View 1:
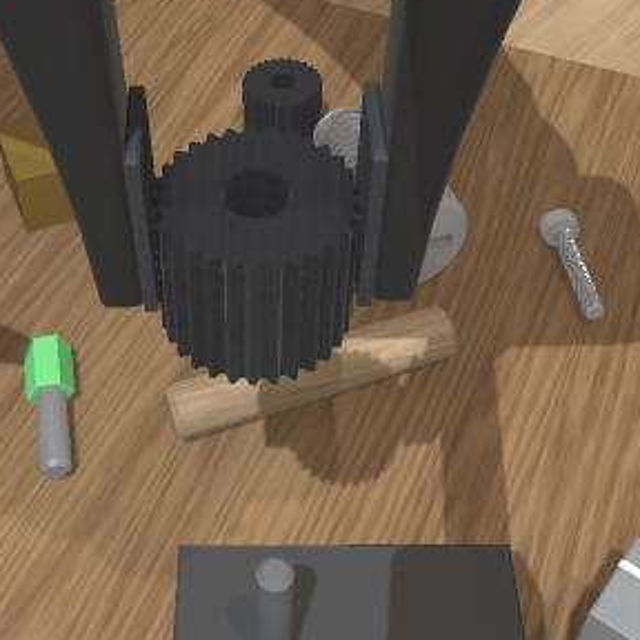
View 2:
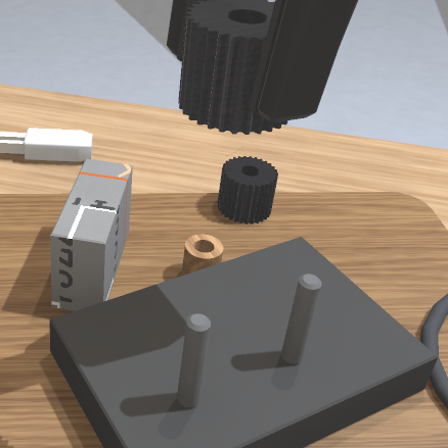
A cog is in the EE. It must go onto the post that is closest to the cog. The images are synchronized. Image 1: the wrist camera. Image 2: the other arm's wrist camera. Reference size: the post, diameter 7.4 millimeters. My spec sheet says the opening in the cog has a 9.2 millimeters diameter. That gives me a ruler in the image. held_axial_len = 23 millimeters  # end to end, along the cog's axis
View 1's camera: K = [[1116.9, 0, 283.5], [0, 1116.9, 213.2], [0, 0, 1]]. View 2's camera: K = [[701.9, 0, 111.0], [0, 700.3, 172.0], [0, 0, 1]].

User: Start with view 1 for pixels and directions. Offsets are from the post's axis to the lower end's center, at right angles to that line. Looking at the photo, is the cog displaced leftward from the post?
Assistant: Yes
